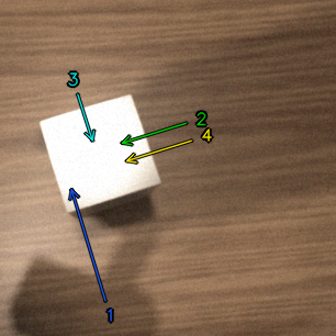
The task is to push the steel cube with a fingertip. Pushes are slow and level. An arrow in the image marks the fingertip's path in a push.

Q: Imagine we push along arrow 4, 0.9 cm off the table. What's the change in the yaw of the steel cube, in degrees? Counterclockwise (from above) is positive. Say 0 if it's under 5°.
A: 0

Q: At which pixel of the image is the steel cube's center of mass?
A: [101, 162]

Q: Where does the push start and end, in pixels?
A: From [191, 140] to [126, 160]
